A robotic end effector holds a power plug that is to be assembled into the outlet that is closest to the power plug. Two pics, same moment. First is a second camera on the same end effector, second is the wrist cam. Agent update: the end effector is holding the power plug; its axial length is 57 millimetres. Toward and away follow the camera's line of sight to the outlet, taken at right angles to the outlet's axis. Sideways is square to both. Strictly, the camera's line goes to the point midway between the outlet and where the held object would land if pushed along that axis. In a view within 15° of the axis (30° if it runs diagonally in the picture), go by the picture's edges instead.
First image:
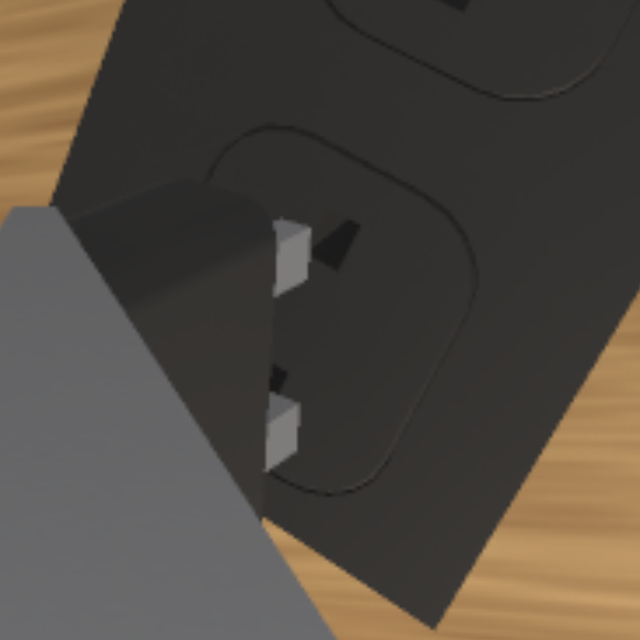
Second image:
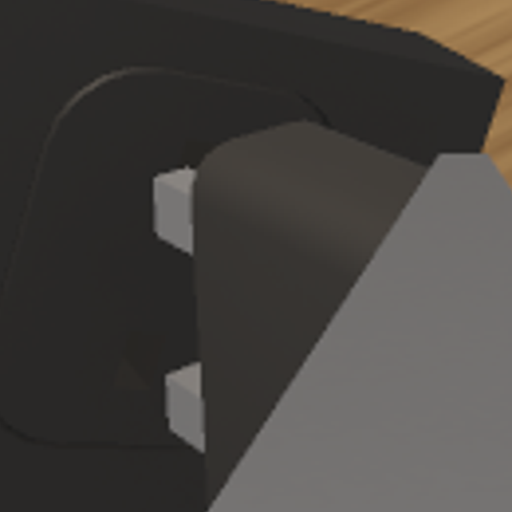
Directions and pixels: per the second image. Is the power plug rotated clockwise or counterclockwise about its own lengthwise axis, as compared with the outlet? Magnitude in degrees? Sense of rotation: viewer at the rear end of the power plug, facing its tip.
19° counterclockwise
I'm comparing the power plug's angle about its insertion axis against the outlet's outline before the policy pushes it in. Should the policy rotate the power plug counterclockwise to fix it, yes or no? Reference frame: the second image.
No.
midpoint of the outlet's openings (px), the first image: (297, 314)
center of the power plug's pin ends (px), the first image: (291, 335)
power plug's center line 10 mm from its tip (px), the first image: (241, 364)
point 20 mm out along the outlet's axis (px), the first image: (229, 374)
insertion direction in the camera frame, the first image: [0.52, -0.22, 0.82]
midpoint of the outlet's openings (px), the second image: (167, 266)
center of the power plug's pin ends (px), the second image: (175, 299)
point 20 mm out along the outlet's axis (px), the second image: (244, 347)
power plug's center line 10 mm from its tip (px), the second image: (231, 331)
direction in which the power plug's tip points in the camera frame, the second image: [-0.68, -0.22, 0.70]
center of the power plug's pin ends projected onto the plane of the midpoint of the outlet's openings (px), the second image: (150, 272)
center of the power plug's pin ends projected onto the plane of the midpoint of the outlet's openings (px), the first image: (312, 315)
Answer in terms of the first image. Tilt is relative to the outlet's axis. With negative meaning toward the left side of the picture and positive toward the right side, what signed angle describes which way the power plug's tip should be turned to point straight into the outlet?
-11°
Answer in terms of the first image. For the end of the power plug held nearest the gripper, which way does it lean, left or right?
left
